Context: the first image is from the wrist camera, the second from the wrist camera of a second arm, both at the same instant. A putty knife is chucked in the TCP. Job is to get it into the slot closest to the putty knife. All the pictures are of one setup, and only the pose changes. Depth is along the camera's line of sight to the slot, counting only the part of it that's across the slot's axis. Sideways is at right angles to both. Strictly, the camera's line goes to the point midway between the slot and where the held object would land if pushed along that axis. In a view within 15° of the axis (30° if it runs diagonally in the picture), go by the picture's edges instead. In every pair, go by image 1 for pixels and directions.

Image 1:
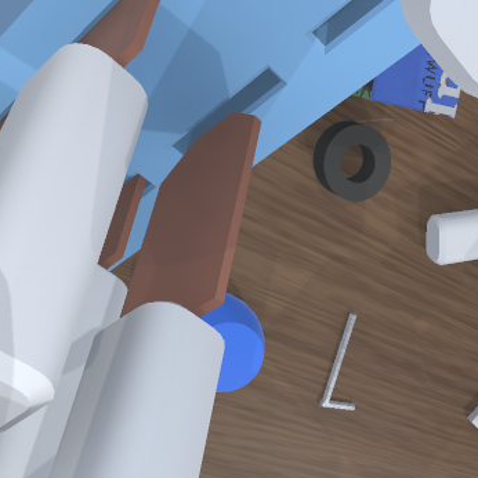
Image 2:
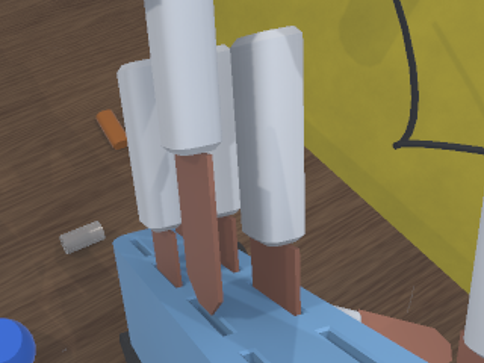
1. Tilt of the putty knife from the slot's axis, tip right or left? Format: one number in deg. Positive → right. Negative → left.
+1

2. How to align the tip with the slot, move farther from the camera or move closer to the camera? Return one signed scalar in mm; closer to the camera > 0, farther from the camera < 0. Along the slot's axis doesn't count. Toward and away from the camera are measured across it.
+1.9
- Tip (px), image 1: [216, 126]

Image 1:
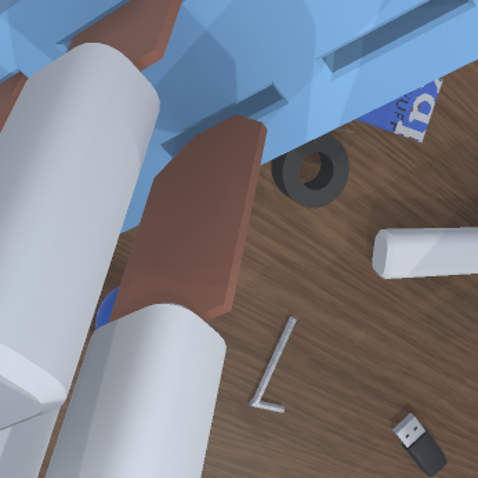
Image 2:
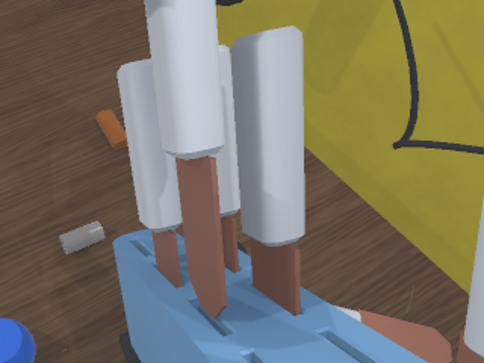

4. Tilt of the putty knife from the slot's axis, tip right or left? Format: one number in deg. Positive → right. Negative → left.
0

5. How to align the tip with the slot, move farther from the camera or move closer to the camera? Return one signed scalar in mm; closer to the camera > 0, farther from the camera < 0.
+0.5
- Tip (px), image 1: [216, 126]

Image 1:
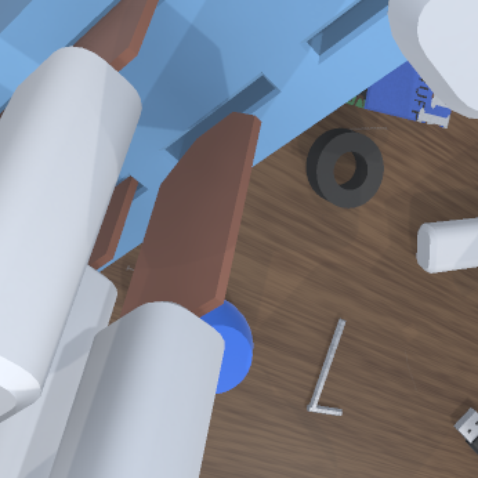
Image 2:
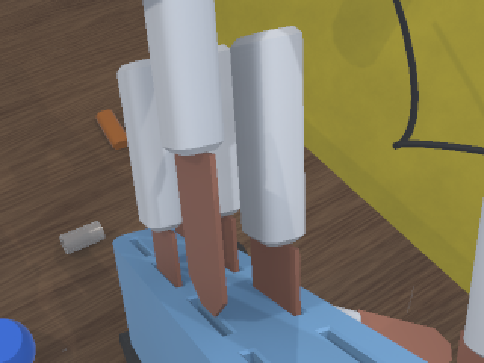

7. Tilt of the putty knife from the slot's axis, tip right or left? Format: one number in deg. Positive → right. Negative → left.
0

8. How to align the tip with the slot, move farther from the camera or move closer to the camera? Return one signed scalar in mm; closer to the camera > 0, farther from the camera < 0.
0.0
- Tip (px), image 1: [216, 126]
